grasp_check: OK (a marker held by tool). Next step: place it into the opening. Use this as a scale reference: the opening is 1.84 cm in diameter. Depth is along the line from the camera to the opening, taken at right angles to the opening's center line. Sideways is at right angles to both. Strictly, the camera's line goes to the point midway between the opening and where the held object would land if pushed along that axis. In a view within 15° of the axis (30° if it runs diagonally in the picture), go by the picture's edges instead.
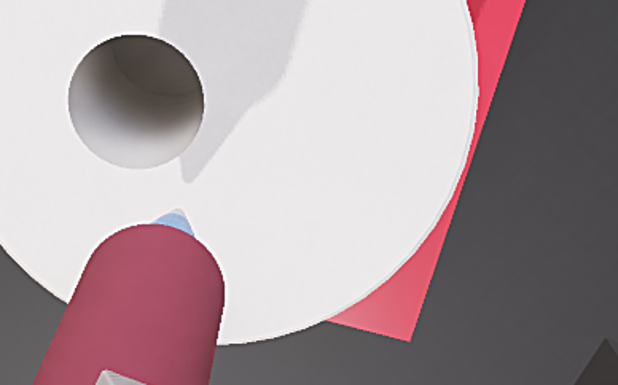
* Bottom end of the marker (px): (178, 214)
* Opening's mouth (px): (135, 103)
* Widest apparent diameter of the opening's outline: 138 px
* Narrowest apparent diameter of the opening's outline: 133 px
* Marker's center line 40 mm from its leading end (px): (140, 332)
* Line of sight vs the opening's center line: 16°
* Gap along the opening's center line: 5.5 mm
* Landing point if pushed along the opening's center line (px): (182, 201)

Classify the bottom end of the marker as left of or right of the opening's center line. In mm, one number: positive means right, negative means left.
10.7

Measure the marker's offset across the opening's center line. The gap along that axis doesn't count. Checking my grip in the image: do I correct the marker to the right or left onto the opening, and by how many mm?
Left, 10.7 mm

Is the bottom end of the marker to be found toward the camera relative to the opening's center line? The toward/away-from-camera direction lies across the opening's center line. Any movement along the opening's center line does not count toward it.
No

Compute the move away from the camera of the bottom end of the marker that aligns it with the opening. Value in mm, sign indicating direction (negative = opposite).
-10.3

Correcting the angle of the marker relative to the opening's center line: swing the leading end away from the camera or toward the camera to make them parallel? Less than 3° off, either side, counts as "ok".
ok
